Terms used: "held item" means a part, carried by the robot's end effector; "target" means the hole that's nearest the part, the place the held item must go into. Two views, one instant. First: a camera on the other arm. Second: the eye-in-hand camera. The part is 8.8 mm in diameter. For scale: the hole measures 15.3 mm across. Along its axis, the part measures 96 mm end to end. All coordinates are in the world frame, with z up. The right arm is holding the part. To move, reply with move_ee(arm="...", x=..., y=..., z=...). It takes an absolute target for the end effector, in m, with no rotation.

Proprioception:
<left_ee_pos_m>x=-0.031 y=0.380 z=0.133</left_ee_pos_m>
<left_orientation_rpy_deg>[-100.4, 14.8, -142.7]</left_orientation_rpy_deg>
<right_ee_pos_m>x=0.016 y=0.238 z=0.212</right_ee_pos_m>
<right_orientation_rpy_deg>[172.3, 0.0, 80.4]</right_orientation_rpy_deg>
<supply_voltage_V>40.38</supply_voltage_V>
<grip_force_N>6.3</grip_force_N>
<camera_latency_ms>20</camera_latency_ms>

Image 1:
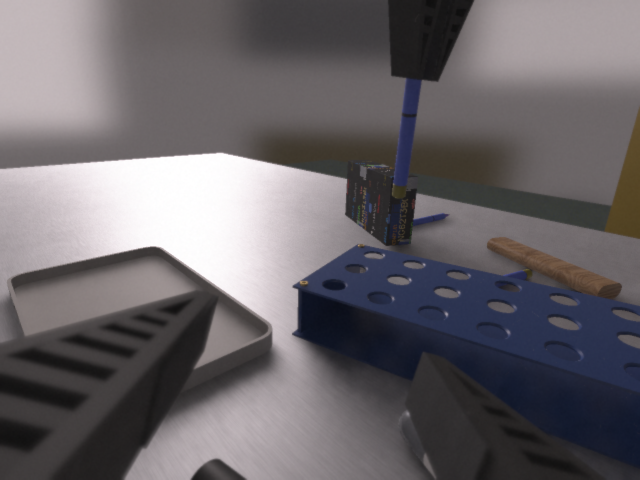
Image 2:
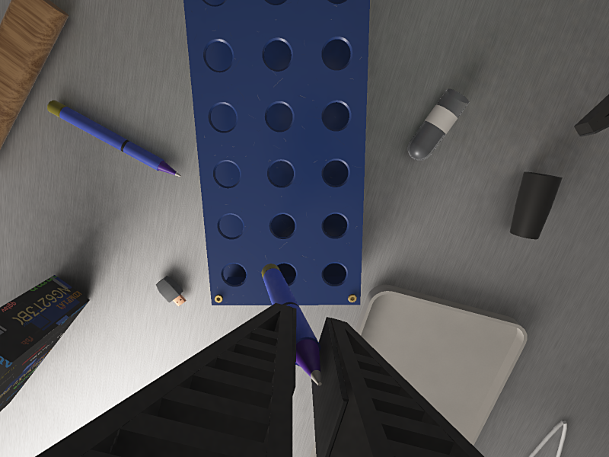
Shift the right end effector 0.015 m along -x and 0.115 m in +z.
move_ee(arm="right", x=0.001, y=0.238, z=0.327)
